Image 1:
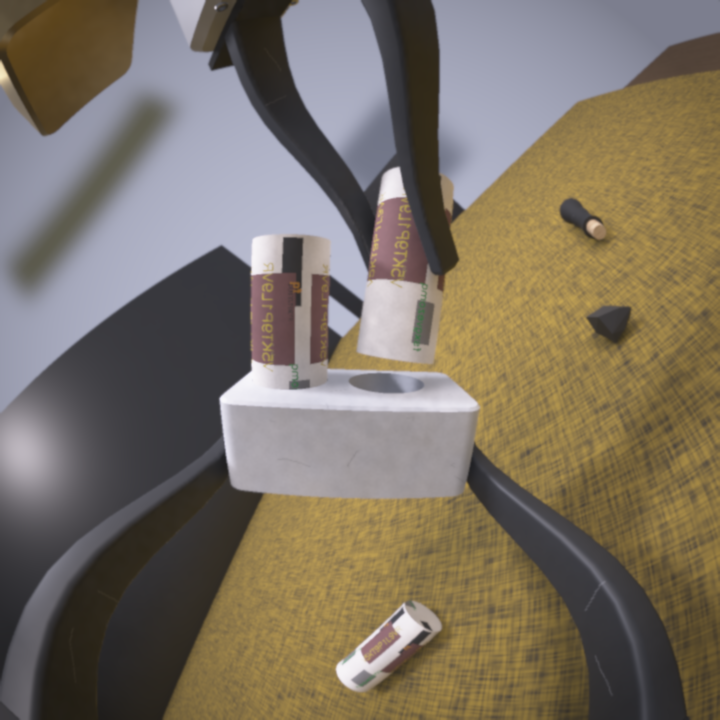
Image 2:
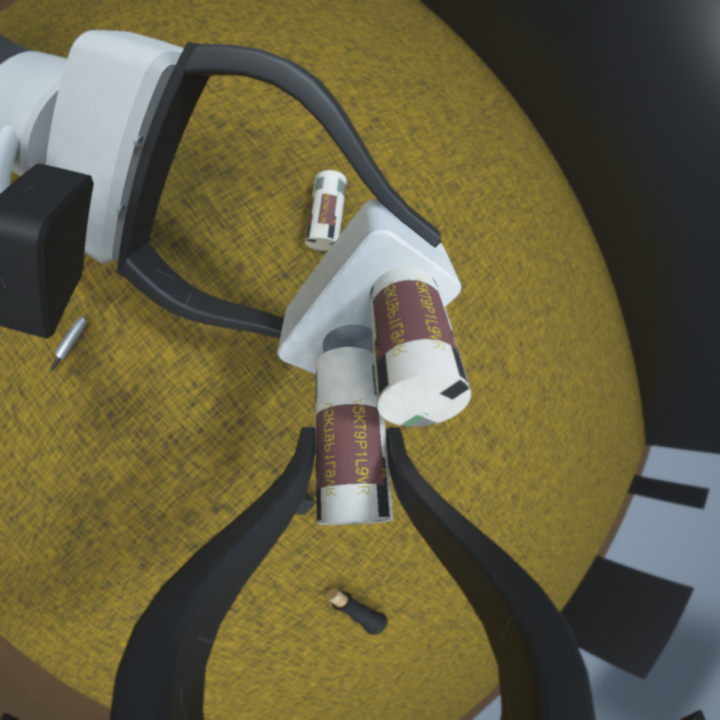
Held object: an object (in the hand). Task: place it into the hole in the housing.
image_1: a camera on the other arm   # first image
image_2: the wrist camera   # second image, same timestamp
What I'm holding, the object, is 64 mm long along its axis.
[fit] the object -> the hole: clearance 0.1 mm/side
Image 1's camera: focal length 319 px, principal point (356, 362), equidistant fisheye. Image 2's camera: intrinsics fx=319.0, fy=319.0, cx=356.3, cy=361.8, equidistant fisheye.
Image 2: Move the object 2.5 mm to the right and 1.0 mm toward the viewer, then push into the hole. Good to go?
Not yet. Swing the object's rear end 9° toward the viewer, pivoting on its tip. Then make that move, and guide it straight in.
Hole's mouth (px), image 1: (386, 382)
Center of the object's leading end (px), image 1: (395, 357)
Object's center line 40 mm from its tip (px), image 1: (410, 244)
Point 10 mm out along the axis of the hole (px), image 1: (388, 354)
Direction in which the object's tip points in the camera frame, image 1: [-0.14, 0.99, 0.09]
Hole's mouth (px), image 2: (352, 346)
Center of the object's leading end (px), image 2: (347, 364)
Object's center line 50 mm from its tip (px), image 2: (352, 484)
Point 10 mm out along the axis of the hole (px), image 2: (353, 364)
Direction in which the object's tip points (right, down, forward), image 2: [-0.05, -0.85, 0.52]
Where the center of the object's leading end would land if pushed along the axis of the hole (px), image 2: (347, 348)
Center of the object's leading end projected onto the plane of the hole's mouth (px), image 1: (393, 383)
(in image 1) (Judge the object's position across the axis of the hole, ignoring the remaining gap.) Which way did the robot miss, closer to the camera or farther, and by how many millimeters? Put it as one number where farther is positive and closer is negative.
-1.2 mm
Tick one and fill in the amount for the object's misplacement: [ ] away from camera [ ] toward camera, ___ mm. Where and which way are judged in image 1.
Toward camera, 1.2 mm
